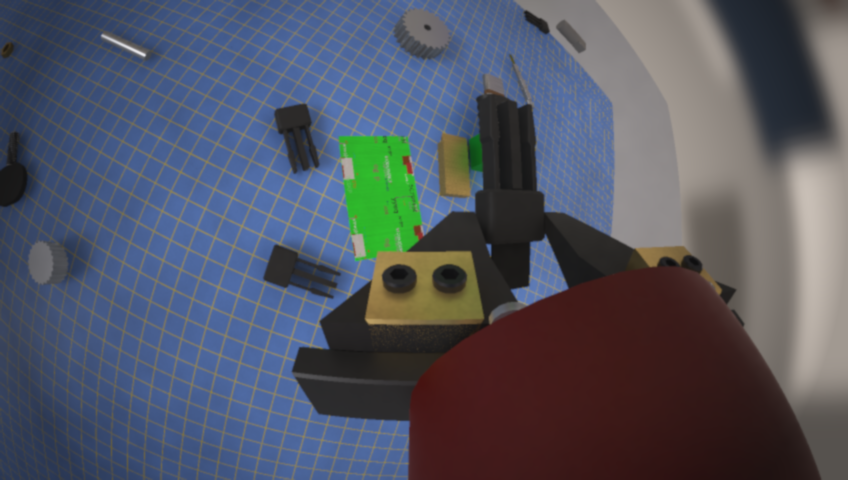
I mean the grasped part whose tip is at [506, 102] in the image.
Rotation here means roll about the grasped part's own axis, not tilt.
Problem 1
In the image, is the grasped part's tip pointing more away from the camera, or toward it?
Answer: away
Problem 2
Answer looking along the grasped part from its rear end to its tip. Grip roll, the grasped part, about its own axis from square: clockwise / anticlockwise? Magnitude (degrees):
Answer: 22.2° clockwise
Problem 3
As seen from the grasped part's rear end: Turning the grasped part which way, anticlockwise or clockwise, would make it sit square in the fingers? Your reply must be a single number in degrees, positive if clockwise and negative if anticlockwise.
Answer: -22.2
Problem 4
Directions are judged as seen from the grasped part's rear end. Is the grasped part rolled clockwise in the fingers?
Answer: yes
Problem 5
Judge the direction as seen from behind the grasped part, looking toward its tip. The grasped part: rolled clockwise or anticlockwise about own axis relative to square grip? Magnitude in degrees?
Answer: 22.2° clockwise
